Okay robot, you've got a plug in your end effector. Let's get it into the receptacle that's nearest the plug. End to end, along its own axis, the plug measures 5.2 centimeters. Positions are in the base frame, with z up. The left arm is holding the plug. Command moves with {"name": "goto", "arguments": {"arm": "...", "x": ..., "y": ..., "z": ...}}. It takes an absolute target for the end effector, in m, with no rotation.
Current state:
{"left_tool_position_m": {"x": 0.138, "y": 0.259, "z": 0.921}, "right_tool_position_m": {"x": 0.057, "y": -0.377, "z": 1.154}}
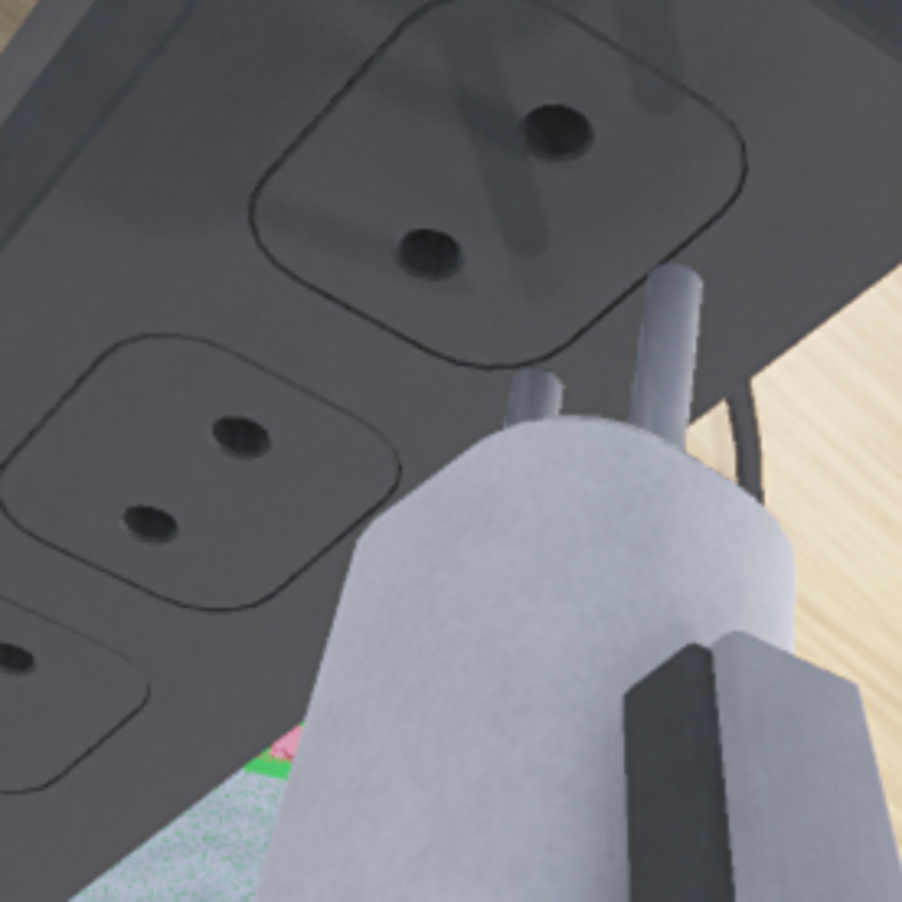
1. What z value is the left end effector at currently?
0.921 m
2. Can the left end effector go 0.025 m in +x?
{"name": "goto", "arguments": {"arm": "left", "x": 0.163, "y": 0.259, "z": 0.921}}
